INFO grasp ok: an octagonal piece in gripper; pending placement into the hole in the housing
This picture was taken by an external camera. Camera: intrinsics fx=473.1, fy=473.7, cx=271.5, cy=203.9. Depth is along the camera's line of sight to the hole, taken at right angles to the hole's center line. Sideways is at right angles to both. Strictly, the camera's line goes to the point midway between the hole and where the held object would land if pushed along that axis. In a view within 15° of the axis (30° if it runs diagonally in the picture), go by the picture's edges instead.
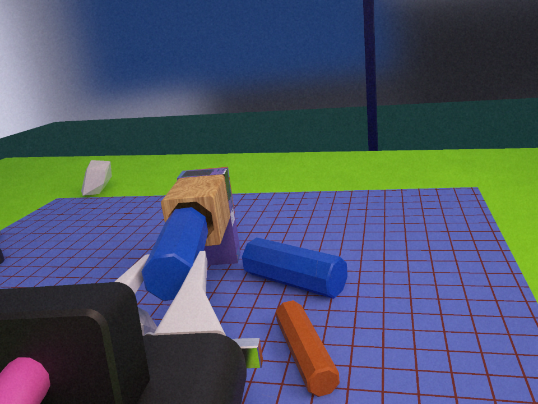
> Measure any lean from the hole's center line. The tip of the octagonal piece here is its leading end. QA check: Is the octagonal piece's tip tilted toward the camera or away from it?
The tip is tilted 5° away from the camera.

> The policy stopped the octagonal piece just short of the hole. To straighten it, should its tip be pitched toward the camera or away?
Its tip should be pitched toward the camera.

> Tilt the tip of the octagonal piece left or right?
Right

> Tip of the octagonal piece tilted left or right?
Left

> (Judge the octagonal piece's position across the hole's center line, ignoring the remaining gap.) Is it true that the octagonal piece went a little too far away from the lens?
Yes

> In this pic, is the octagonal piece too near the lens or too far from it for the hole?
Too far
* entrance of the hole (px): (191, 222)
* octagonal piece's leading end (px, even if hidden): (187, 226)
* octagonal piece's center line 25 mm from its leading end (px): (182, 240)
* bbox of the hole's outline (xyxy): [168, 201, 213, 243]
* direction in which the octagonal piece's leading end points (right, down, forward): [-0.04, -0.32, 0.95]
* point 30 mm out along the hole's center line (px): (180, 241)
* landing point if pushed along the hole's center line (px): (188, 224)
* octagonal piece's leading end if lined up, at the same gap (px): (190, 224)
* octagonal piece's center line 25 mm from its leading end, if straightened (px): (178, 242)
